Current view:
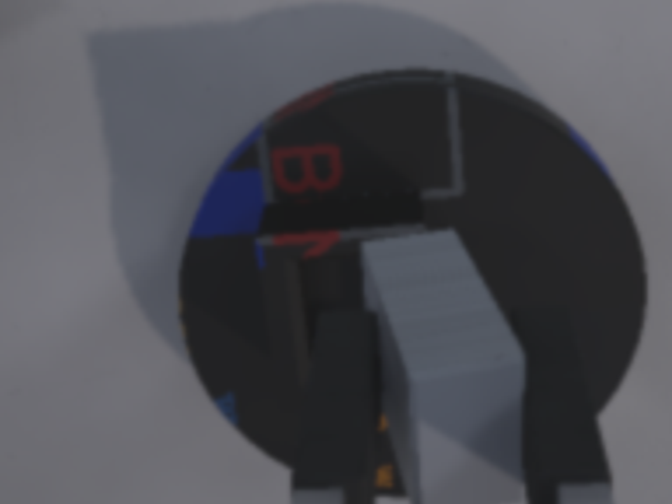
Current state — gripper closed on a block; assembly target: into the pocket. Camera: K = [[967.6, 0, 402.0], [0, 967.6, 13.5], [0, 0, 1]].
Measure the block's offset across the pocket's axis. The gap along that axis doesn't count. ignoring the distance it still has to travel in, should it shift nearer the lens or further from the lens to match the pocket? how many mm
further from the lens, 18.4 mm

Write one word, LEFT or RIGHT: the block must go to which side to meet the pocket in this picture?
LEFT

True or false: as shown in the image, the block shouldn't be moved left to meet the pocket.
False

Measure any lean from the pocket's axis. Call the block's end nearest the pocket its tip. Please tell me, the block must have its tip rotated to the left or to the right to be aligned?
To the right.

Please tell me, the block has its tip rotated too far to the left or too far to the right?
Too far to the left.

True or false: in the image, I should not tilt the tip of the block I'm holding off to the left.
True

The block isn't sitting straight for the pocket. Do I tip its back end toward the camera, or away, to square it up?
Away

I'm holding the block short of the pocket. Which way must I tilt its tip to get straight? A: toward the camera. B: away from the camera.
A

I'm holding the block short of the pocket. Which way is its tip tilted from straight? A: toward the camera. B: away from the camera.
B
